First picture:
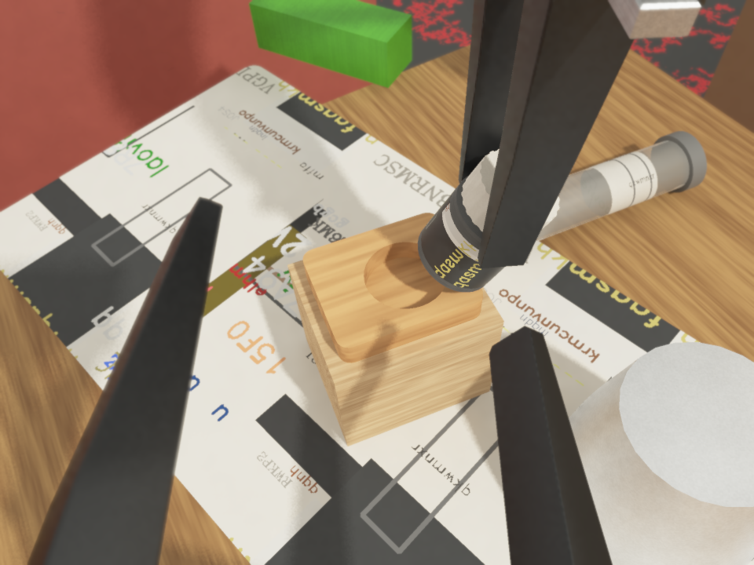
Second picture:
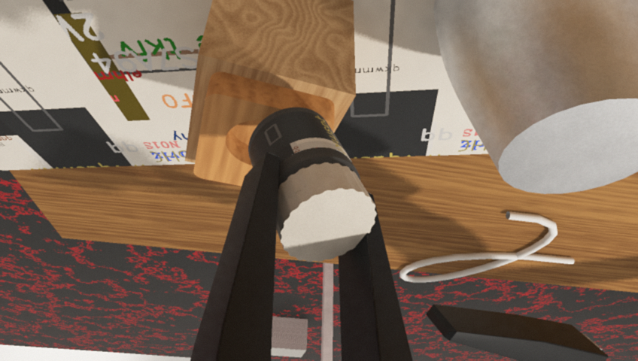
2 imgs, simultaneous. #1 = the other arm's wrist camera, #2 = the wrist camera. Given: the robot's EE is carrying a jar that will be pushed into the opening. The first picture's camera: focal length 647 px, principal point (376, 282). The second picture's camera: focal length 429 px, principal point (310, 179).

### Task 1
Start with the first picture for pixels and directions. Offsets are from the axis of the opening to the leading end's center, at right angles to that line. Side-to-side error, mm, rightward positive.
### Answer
18 mm

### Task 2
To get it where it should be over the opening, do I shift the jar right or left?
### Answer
left

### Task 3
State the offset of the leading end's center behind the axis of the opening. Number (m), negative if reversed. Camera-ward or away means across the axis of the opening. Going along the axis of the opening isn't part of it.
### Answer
0.002

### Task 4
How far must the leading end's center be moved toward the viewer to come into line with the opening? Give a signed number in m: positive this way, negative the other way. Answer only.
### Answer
0.002

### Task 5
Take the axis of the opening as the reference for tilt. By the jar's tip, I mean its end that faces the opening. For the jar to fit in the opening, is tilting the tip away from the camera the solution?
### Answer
No

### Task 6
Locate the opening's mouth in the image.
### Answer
(405, 274)

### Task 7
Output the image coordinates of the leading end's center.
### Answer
(452, 258)

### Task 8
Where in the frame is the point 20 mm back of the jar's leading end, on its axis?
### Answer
(480, 229)

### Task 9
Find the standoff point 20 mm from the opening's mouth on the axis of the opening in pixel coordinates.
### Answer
(404, 240)

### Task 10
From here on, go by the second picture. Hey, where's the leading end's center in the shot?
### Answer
(289, 141)

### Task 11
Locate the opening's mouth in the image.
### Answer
(265, 145)

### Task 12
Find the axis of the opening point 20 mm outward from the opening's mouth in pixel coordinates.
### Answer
(260, 187)

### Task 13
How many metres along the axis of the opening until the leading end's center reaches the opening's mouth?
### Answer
0.008 m

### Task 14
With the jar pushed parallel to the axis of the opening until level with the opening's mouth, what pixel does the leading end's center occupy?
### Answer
(290, 124)

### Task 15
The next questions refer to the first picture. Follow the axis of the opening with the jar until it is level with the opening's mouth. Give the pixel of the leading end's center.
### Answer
(451, 271)

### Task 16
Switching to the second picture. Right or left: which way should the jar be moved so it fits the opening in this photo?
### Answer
left

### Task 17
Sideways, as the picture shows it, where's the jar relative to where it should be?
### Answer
Too far right
